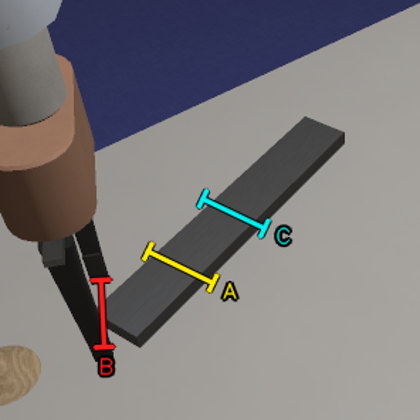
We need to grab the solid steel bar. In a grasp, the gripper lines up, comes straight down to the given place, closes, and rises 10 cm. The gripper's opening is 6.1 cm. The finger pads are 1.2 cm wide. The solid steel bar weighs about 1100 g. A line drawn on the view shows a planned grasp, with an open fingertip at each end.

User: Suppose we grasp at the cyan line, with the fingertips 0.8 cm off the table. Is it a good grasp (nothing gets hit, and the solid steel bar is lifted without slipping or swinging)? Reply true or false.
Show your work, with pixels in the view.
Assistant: Open fingertips: (202, 198) and (264, 228)
Way in: clear.
The fingers overlap it by 0.5 cm from their tips.
Width at the pads: 4.0 cm
Once gripped, the pads press on it head-on.
Weight: about 1100 g
Center of mass: (232, 217), 0.3 cm horizontally from the middle of where it's gripped
The pads can hold that.
Answer: true
